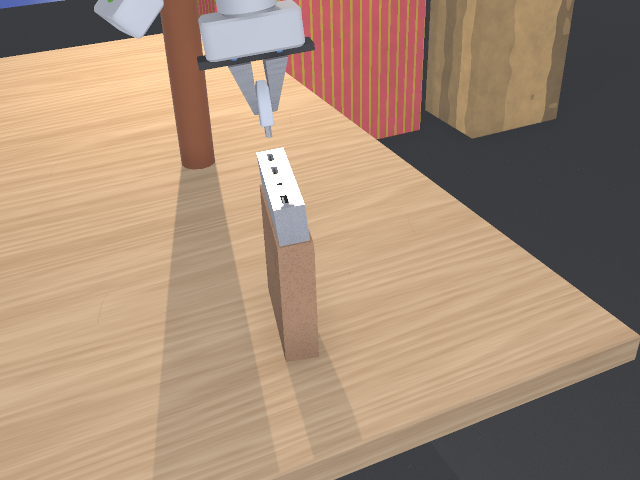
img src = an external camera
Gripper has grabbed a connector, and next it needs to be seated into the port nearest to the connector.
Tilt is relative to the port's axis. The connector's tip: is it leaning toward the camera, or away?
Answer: toward
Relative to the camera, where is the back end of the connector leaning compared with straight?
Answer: Away from the camera
